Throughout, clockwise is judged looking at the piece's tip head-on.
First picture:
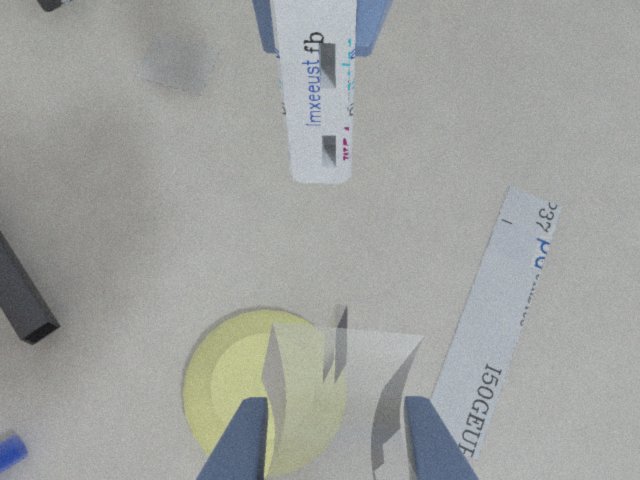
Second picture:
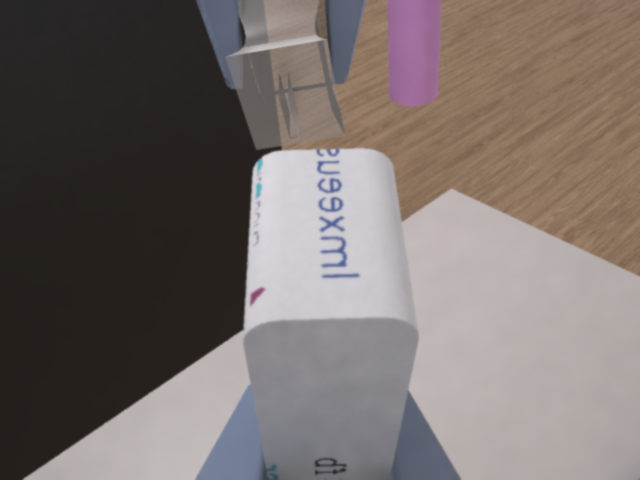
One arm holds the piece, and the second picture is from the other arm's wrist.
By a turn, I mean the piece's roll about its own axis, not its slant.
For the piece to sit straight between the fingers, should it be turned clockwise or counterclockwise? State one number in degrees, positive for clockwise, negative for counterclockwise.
10
